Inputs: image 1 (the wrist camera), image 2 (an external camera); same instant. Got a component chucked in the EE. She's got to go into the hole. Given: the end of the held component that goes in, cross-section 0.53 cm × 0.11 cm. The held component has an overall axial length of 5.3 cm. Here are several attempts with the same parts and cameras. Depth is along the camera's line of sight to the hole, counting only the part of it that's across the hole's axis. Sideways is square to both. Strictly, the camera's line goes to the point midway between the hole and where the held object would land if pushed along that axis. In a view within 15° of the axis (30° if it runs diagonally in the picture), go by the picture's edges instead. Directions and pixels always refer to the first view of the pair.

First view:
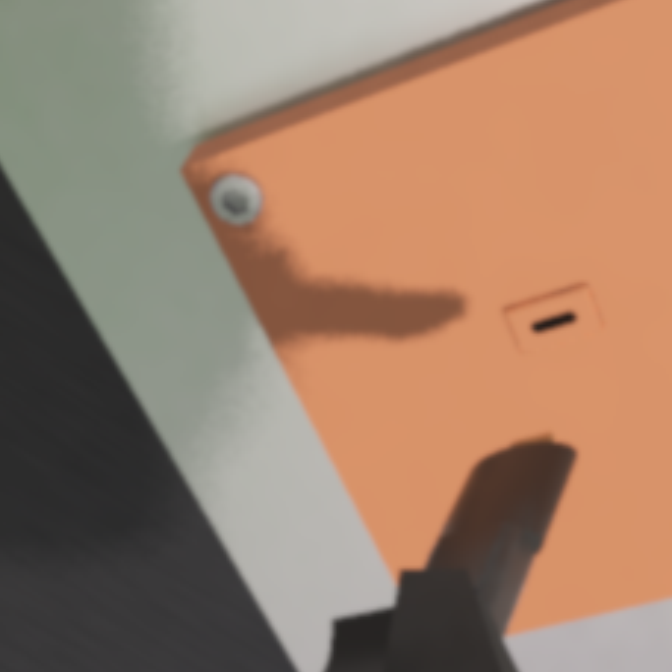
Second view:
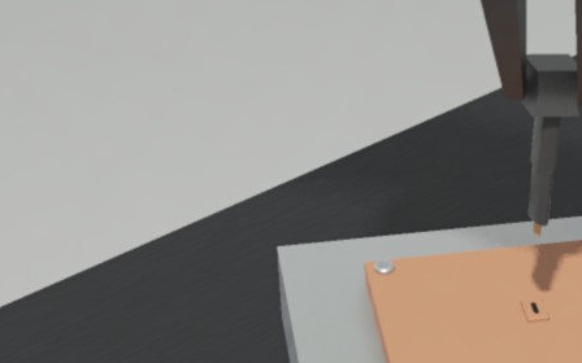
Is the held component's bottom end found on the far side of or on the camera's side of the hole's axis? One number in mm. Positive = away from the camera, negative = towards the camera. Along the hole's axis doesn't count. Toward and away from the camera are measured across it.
0.5
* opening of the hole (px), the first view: (553, 322)
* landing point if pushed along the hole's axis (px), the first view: (544, 325)
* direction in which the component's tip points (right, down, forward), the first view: [0.32, -0.53, 0.78]
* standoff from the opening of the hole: 26.1 mm

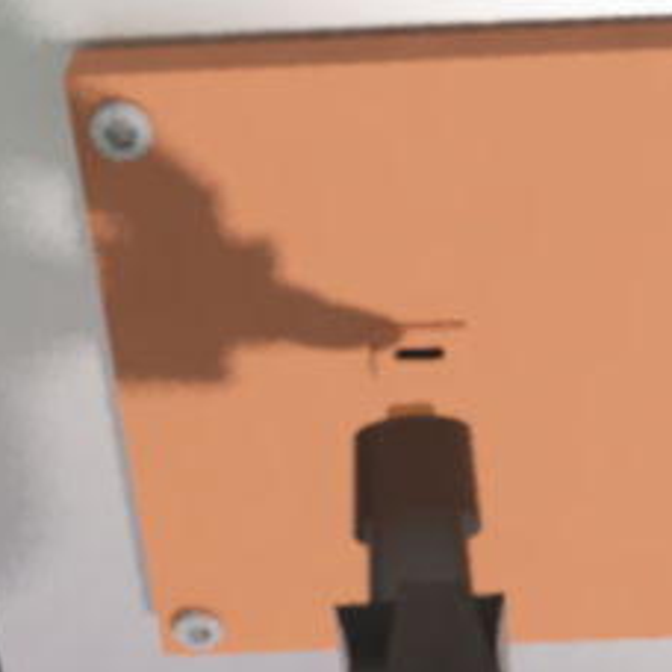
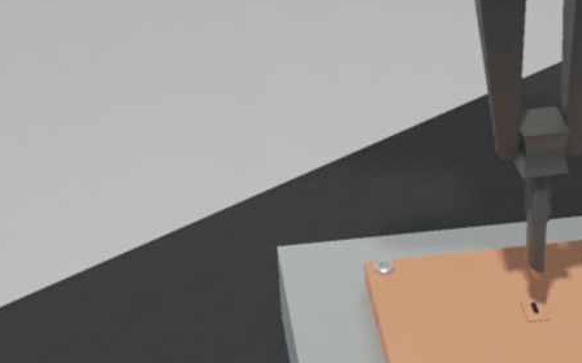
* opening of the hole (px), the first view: (419, 354)
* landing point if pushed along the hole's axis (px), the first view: (407, 354)
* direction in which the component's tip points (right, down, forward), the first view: [0.00, -0.61, 0.80]
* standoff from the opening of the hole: 11.0 mm

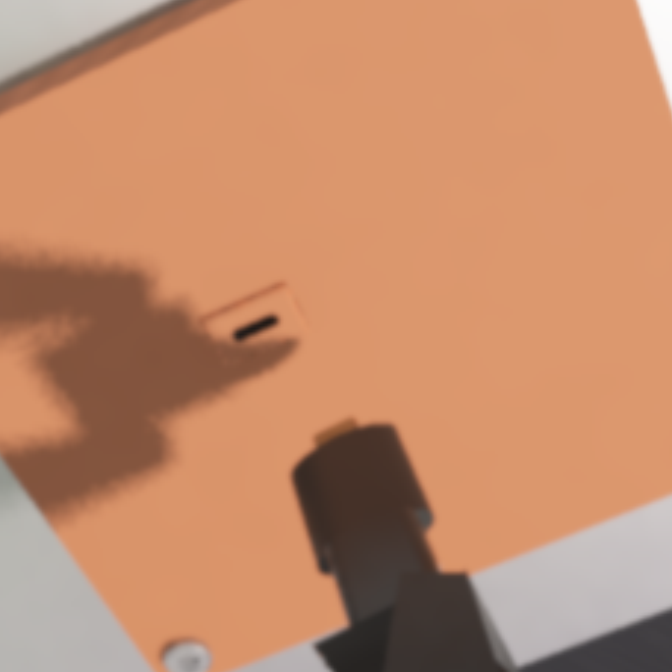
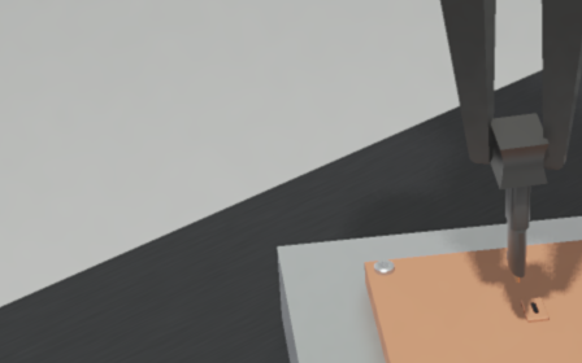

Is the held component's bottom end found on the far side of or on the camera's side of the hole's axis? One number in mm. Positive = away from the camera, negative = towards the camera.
5.1
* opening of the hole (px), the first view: (255, 327)
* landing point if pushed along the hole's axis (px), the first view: (323, 358)
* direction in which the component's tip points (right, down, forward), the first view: [-0.20, -0.55, 0.81]
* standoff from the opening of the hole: 15.7 mm

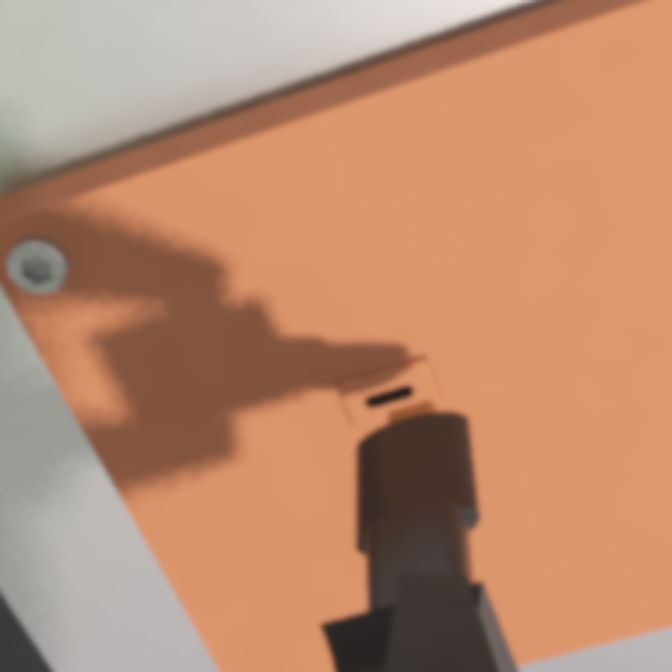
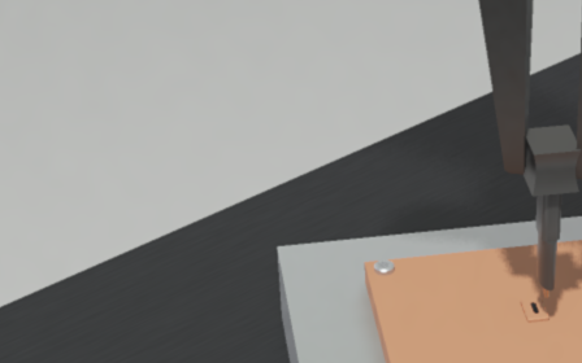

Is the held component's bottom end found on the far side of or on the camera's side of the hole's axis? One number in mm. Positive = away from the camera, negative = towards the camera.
-3.0
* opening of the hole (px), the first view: (389, 396)
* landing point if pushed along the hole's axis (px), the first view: (408, 373)
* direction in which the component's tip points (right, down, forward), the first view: [0.00, -0.60, 0.80]
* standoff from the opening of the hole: 7.3 mm

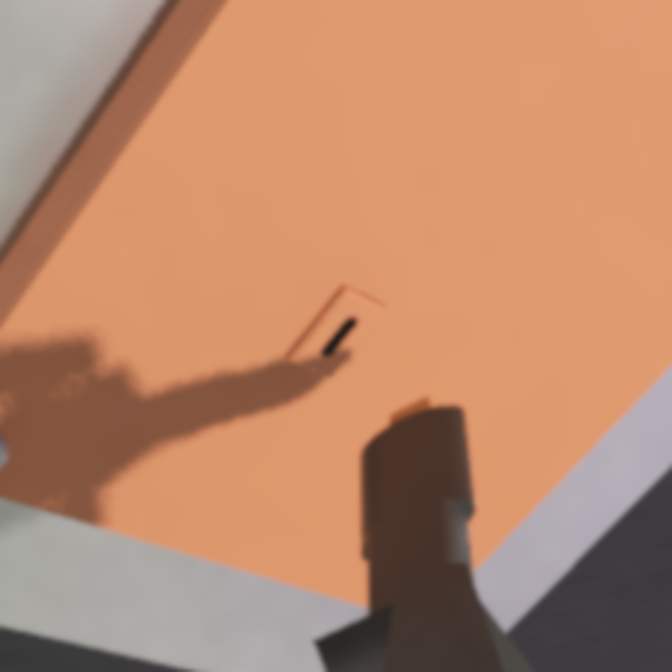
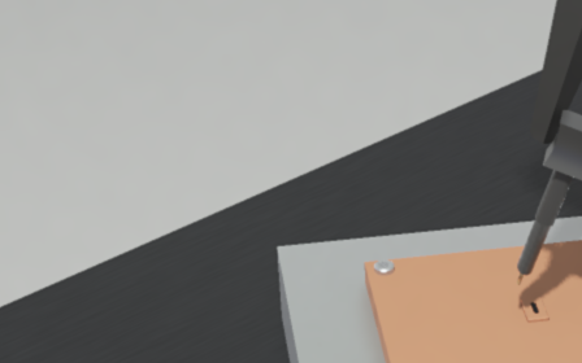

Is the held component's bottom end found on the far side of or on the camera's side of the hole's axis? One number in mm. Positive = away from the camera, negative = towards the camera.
4.5
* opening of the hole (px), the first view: (339, 337)
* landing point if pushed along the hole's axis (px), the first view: (376, 348)
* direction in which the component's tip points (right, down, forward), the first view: [0.00, -0.60, 0.80]
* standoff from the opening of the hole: 10.7 mm
